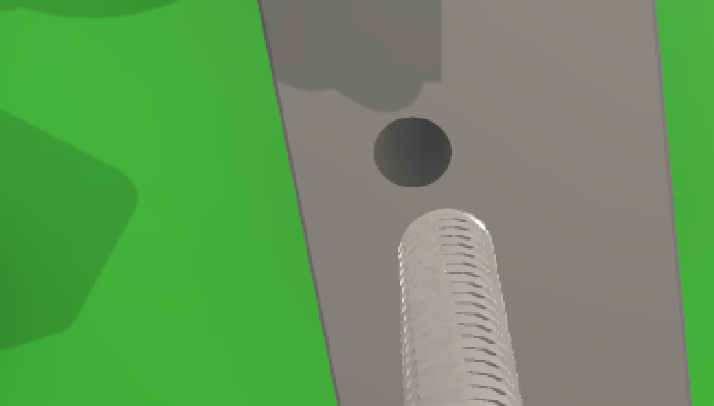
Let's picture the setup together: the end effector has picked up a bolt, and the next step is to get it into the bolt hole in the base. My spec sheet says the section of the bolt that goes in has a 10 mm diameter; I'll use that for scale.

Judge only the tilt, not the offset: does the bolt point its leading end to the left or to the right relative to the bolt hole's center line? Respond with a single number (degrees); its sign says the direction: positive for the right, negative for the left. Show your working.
Leading end at [445, 248]
20 mm back along its center line: [459, 372]
If it were straight, that would be at [439, 368]
The difference has a component of 20.2 px to the right
At about 11.51 px/mm, that's 20.2 / 11.51 = 1.8 mm
Its rear end leans asin(1.8 / 20) = 5° that way, so its leading end points to the left
Answer: -5

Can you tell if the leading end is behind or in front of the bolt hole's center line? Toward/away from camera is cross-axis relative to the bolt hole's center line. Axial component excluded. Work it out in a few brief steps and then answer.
Leading end at [445, 248], bolt hole at [412, 152]
Gap along the axis ≈ 35.0 mm
Pushed straight in, it lands at [452, 111]
Its miss has a component of 43.8 px toward the viewer
Scale that way ≈ 6.84 px/mm
Offset = 43.8 / 6.84 = 6.4 mm
Answer: In front

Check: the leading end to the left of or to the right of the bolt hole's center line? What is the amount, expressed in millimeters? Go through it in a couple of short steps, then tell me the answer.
Leading end at [445, 248], bolt hole at [412, 152]
Gap along the axis ≈ 35.0 mm
Pushed straight in, it lands at [452, 111]
Its miss has a component of 36.0 px to the right
Scale that way ≈ 7.46 px/mm
Offset = 36.0 / 7.46 = 4.8 mm
Answer: 4.8 mm right
